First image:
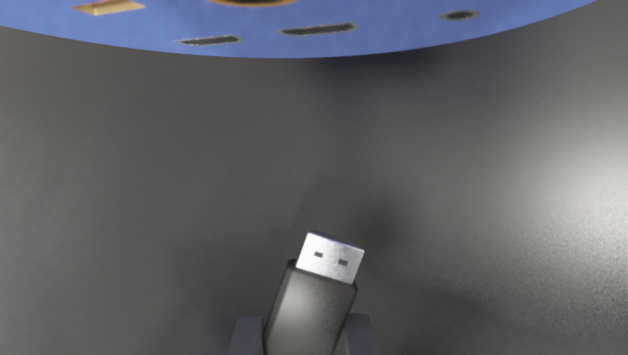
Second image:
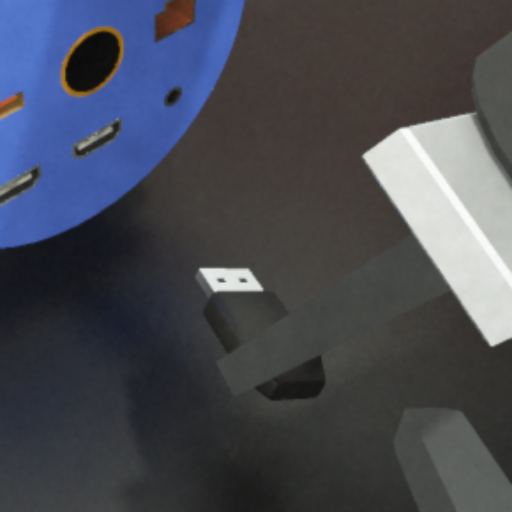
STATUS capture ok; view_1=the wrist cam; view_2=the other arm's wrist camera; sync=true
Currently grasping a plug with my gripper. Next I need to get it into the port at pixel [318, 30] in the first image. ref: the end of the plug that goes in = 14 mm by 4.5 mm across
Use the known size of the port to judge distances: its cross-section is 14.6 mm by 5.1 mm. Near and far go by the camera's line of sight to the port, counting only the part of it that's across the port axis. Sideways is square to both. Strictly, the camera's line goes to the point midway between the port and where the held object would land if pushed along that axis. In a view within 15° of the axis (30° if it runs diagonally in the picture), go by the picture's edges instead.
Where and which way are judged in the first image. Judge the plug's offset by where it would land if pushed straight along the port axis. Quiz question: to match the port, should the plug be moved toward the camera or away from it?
Toward it
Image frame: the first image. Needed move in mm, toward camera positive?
9.9 mm
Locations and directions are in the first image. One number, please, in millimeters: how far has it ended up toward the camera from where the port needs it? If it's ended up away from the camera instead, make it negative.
-9.9 mm
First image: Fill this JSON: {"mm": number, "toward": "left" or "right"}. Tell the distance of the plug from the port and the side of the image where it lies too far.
{"mm": 4.3, "toward": "right"}
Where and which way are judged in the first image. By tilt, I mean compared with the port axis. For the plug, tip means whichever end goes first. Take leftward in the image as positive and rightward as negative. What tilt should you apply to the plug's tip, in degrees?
19°
